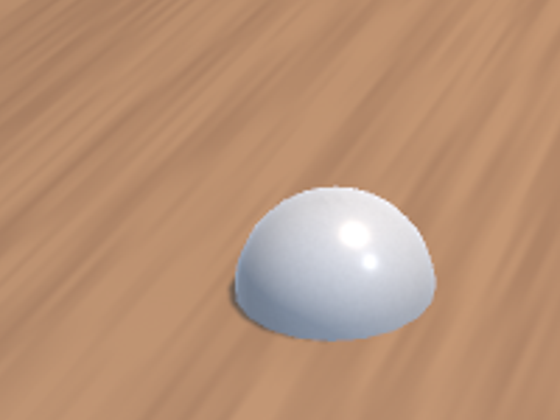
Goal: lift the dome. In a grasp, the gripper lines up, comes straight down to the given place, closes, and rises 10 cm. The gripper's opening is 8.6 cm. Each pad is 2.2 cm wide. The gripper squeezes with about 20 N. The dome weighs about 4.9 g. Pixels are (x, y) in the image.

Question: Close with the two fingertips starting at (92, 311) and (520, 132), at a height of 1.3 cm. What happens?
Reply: It slips out of the fingers as they lift.
